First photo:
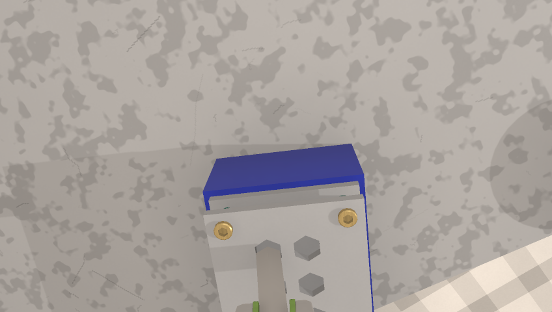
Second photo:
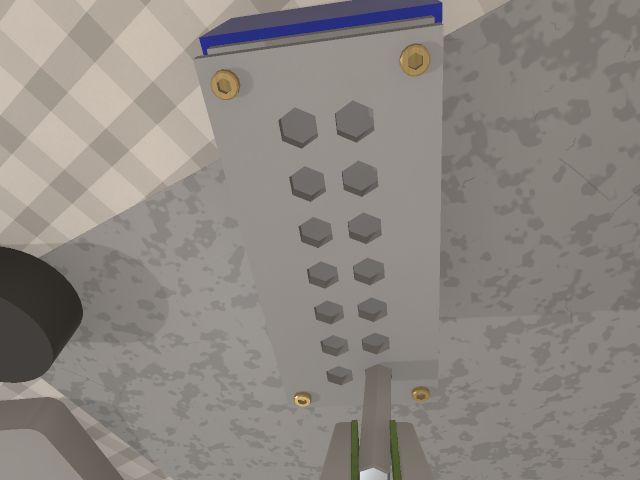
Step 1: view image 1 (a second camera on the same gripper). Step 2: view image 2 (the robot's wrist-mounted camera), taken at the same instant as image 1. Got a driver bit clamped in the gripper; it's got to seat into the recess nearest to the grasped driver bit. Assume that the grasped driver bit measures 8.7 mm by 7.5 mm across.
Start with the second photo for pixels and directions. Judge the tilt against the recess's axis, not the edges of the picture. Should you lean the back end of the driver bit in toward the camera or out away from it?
away
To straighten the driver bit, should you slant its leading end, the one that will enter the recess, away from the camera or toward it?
toward
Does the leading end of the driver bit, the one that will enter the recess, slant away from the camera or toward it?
away
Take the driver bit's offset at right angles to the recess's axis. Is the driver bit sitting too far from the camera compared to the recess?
No
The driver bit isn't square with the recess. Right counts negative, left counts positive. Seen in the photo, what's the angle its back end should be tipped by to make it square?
-5°
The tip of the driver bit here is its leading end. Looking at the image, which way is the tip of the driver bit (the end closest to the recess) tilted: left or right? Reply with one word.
right
